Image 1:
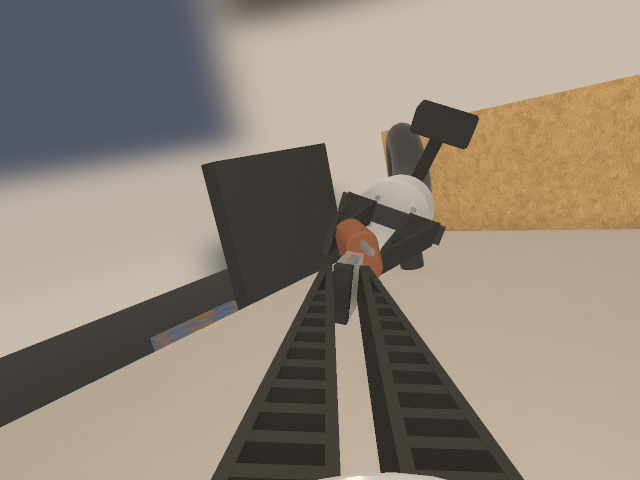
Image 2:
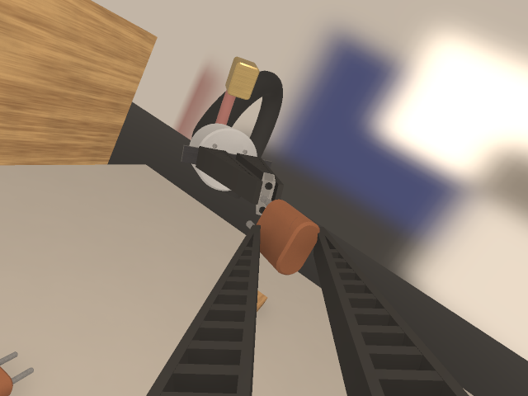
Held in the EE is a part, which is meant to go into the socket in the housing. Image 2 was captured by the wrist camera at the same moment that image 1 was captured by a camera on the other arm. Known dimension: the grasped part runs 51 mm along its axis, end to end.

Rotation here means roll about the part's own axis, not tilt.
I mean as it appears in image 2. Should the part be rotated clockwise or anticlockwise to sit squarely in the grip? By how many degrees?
Anticlockwise, 32 degrees
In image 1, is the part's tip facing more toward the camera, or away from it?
Toward
